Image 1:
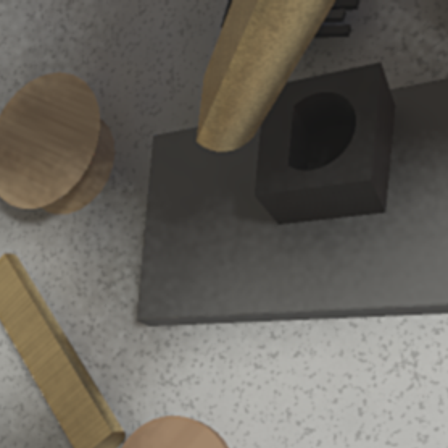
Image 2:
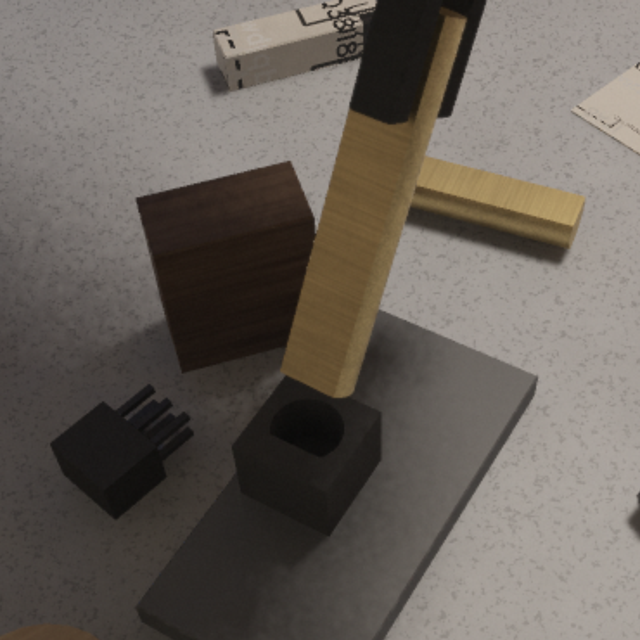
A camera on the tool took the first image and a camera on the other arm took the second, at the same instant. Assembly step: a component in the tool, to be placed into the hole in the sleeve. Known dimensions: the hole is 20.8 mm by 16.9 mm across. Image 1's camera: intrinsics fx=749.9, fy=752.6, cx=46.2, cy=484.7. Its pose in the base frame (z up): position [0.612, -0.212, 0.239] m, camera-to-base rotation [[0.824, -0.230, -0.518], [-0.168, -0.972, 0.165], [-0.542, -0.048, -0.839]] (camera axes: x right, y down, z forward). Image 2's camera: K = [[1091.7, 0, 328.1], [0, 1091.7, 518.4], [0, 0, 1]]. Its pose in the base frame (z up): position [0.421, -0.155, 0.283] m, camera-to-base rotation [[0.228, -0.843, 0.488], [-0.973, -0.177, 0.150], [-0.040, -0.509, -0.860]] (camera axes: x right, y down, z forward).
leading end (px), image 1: (222, 111)
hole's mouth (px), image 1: (315, 131)
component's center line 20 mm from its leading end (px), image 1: (245, 63)
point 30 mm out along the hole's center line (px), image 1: (284, 74)
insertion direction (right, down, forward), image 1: [0.54, 0.05, 0.84]
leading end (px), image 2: (317, 379)
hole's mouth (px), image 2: (306, 429)
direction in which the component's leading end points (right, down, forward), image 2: [-0.26, 0.83, 0.50]
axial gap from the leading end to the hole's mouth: 41 mm
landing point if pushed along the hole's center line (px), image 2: (324, 472)
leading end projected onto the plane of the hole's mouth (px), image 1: (273, 180)
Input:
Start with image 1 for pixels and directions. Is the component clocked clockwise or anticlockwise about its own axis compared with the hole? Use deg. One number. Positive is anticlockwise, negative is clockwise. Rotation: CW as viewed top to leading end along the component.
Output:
-1.5
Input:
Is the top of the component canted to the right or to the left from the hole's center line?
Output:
right
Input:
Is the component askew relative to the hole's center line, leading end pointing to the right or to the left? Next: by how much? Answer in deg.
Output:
32.3° left
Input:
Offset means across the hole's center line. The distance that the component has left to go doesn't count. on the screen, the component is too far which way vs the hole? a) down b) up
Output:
a
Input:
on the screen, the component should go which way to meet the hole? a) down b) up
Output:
b
